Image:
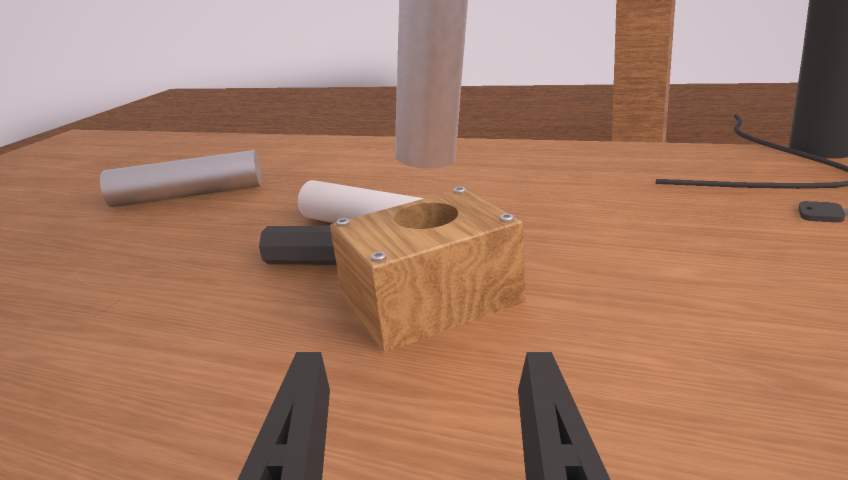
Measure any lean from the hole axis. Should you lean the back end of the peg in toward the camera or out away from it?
away
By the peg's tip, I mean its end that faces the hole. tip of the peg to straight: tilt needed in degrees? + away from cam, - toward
-5.1°
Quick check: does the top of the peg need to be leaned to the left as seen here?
Yes.
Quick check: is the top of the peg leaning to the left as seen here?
No.
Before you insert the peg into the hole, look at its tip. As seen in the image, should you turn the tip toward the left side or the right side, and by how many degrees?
The right side, 8.1 degrees
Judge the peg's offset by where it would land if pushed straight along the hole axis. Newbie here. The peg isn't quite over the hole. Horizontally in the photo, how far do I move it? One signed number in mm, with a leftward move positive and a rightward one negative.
+2.4 mm
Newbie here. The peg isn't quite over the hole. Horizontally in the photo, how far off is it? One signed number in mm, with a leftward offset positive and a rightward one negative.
-2.4 mm
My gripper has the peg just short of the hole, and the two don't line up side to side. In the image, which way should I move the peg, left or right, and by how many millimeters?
Left, 2.4 mm
